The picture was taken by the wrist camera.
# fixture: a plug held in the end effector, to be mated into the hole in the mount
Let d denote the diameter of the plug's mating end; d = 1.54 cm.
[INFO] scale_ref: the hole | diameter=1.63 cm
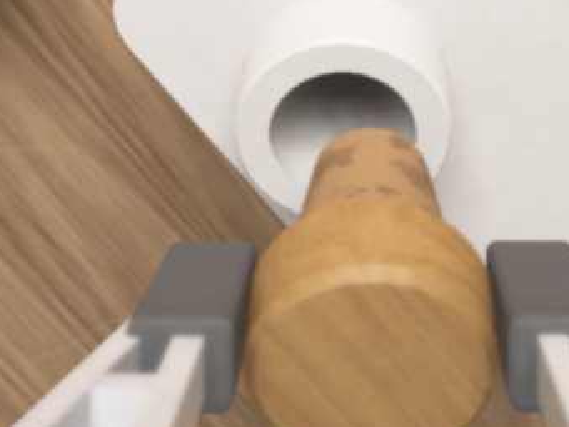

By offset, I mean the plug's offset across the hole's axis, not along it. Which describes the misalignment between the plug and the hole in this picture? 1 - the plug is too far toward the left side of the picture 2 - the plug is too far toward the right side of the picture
2

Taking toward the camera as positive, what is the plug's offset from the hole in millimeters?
1.4 mm
